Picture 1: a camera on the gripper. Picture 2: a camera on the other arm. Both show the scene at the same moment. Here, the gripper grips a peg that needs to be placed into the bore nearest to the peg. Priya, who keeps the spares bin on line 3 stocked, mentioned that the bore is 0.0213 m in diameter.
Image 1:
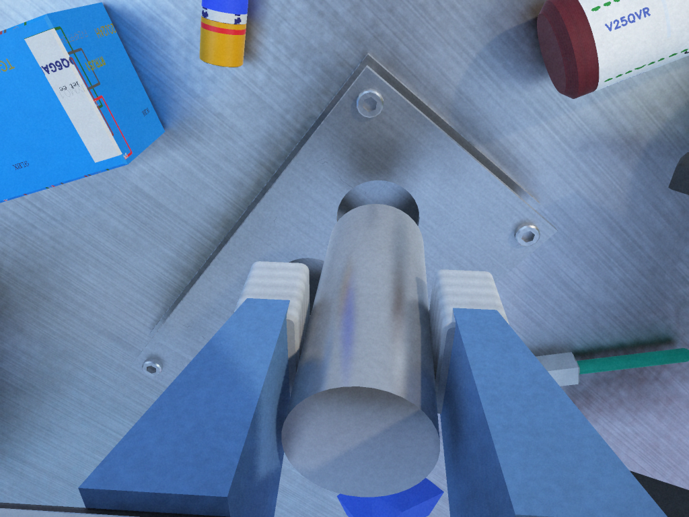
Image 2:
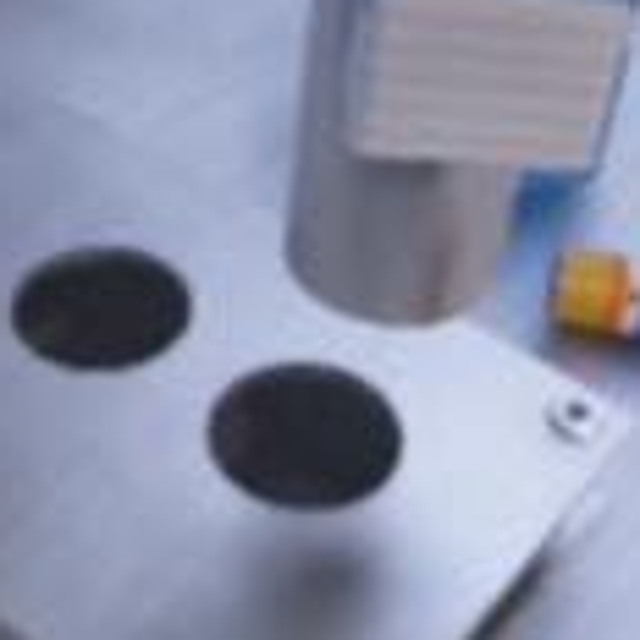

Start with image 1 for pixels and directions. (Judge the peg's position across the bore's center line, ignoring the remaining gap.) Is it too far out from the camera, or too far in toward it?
Too far in toward the camera, 6 mm.
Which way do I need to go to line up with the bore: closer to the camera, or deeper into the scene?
Deeper into the scene.
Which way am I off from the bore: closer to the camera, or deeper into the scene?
Closer to the camera.
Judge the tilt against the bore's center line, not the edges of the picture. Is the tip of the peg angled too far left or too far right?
Too far right
